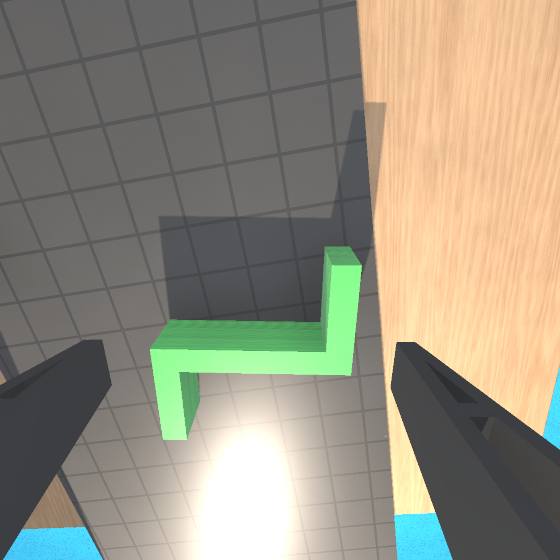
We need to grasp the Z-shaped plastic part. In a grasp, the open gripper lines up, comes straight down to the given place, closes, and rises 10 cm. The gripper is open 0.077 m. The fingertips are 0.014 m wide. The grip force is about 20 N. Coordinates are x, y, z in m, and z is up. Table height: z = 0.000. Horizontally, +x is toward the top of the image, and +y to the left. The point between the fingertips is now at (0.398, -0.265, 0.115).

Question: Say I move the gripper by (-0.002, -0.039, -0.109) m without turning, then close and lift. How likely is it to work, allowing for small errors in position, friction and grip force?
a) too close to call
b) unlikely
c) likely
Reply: c

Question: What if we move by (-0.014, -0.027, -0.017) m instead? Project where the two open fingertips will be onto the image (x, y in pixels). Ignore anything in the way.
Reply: (219, 370) and (455, 372)

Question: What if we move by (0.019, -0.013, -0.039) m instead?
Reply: (188, 253) and (406, 254)

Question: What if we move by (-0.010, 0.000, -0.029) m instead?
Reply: (151, 341) and (366, 342)

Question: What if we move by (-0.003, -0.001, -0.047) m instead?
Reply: (168, 300) and (361, 301)
